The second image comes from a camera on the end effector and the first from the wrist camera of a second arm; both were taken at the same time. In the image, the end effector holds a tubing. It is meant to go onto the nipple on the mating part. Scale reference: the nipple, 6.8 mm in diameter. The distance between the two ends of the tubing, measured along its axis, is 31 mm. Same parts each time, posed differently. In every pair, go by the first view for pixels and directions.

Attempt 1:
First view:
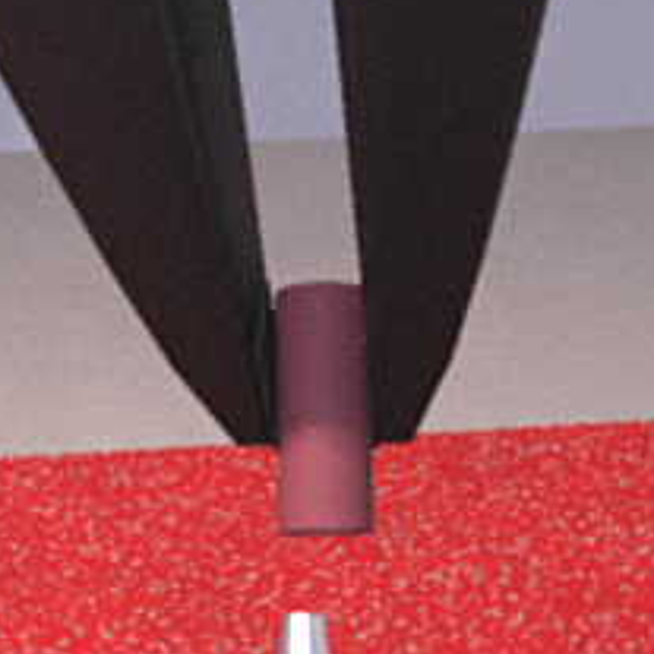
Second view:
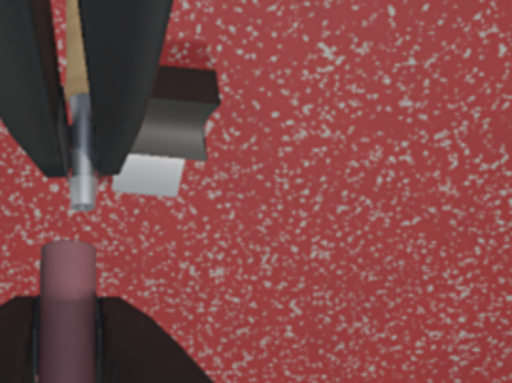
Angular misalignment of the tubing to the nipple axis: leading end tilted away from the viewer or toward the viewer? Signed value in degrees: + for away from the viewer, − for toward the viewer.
0

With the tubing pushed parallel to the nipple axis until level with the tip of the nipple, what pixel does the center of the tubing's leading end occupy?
[327, 614]

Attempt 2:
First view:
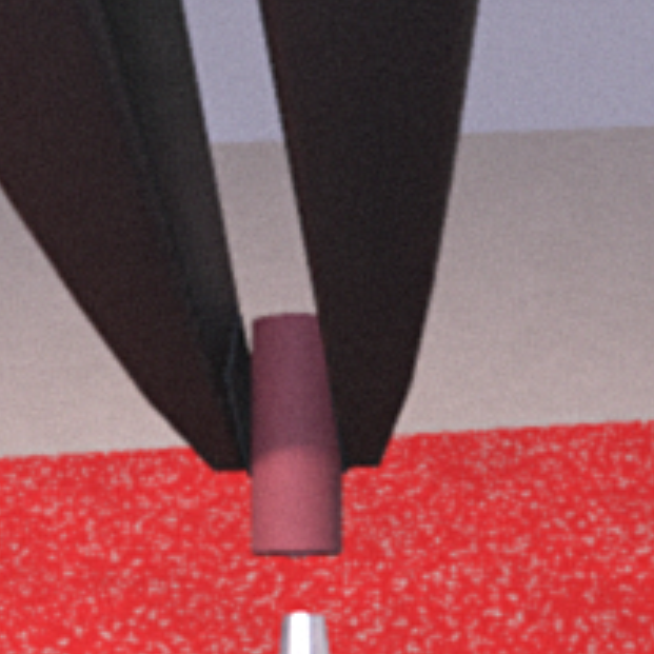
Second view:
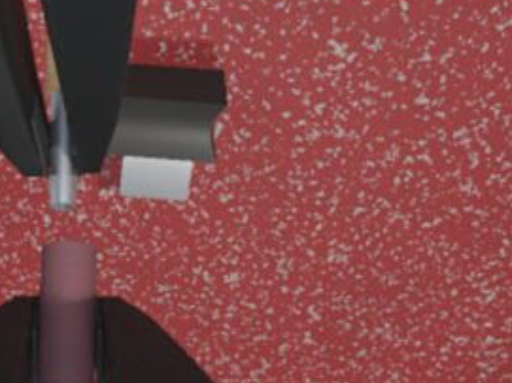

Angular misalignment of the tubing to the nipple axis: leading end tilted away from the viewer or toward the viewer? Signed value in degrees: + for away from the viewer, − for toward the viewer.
-1

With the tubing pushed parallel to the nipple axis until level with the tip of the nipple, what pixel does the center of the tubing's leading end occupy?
[297, 614]
